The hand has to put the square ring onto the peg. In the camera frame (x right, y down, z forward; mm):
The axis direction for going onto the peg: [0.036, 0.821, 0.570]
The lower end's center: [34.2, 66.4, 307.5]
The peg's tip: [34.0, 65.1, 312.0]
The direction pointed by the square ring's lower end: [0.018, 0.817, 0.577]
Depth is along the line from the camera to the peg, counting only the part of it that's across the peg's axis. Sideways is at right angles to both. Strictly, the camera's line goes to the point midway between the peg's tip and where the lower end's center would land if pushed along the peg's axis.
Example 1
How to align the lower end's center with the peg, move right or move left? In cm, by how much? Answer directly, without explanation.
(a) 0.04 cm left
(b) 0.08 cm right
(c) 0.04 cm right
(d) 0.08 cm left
d
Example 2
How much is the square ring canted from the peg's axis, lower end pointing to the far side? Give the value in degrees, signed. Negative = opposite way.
0
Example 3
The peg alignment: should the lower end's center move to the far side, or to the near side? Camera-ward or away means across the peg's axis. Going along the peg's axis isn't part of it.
far side
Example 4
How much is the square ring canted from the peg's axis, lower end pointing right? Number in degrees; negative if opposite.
-1
